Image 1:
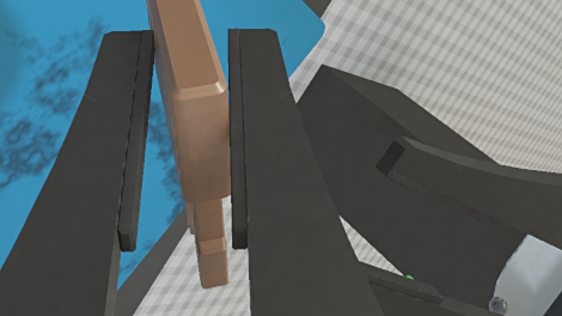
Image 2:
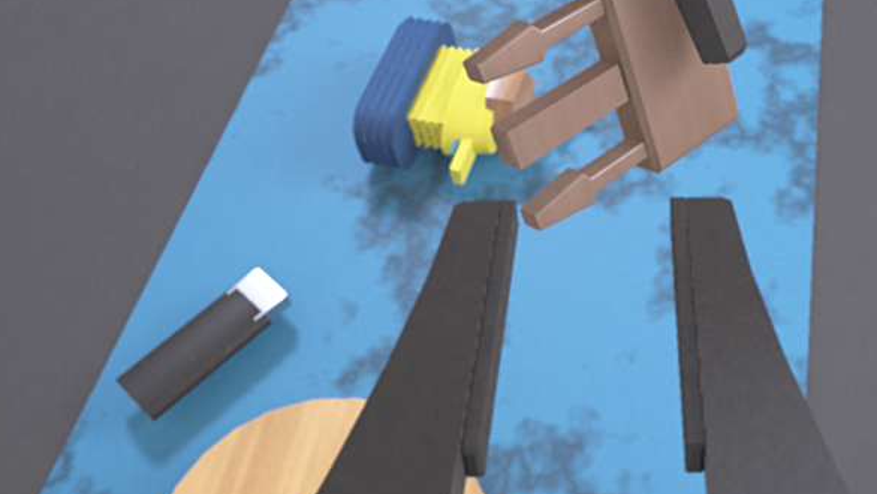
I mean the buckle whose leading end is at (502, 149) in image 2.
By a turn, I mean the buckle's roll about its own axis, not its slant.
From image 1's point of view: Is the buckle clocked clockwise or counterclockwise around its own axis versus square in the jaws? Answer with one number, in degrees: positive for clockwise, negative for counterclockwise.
-11
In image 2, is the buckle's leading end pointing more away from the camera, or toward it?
toward
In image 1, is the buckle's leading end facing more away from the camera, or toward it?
away
